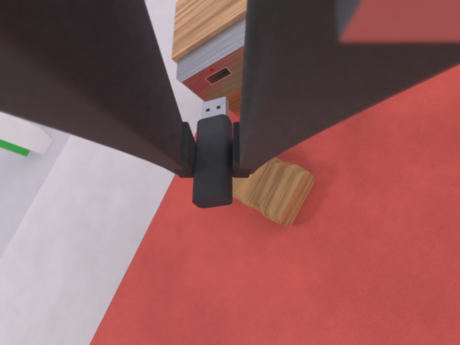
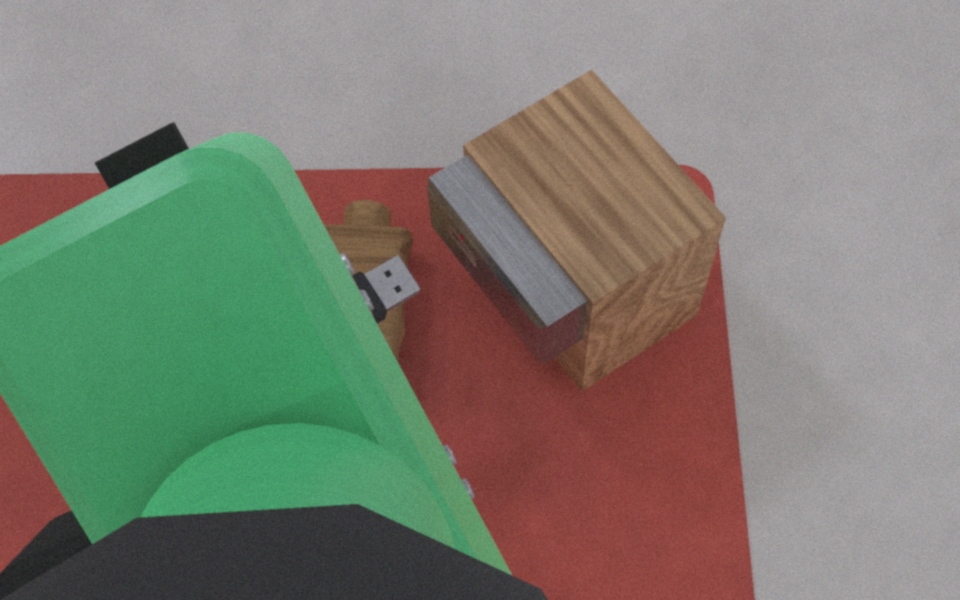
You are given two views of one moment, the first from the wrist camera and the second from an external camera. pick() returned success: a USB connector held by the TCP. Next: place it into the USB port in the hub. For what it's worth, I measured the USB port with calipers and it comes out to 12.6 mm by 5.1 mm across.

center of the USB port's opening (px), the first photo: (218,76)
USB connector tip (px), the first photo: (215,102)
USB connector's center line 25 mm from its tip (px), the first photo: (214,146)
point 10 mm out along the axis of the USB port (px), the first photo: (218,91)
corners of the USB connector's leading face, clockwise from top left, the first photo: (201,102), (225,95), (229,102), (205,108)
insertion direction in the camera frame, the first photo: [-0.03, -0.90, 0.44]
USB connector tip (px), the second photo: (408,274)
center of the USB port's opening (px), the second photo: (462,246)
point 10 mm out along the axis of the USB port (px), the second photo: (434,263)
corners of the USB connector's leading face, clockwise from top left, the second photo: (398,254), (421,289), (419,293), (396,259)
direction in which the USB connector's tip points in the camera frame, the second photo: [0.82, -0.49, 0.29]
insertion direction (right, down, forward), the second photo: [0.82, -0.51, 0.24]
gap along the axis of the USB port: 18.6 mm
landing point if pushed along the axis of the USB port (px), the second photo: (462,241)
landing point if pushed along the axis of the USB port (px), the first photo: (215,72)
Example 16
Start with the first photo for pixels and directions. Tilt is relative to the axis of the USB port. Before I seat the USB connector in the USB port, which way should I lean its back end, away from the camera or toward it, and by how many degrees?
Away from the camera, by 3 degrees.
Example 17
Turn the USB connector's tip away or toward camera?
toward
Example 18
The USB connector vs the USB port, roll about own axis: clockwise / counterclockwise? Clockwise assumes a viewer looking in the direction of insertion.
clockwise
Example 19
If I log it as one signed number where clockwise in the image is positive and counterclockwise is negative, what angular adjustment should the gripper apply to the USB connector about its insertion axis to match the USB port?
-14°
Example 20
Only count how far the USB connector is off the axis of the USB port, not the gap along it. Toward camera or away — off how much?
2.2 mm toward the camera.
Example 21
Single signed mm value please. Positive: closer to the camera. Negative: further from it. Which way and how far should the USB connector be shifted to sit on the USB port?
-2.2
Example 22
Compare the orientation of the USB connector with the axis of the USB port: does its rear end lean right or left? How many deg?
2° left
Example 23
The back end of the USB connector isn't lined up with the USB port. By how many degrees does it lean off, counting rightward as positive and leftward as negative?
-2°
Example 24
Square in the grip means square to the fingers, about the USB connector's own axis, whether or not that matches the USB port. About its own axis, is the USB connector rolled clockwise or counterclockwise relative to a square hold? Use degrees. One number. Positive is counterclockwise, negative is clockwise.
21
